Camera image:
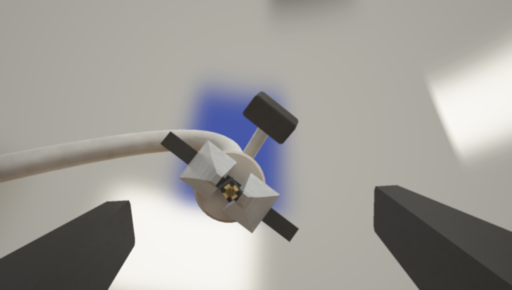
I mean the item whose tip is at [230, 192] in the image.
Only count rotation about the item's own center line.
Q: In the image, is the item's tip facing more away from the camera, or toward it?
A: toward
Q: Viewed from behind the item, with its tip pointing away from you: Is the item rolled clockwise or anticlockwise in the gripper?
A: anticlockwise
